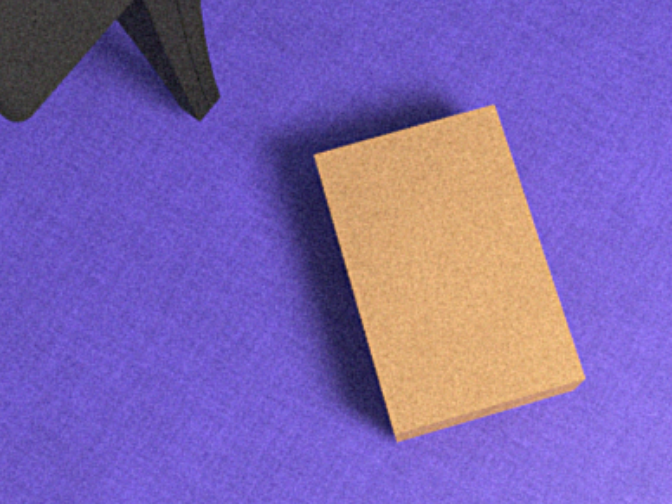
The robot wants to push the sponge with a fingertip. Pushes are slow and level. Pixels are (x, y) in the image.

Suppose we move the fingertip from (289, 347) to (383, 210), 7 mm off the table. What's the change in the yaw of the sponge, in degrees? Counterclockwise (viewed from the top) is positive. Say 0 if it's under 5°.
-25

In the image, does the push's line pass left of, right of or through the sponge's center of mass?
Left of it

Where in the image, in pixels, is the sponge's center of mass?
(445, 273)

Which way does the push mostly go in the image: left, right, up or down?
up
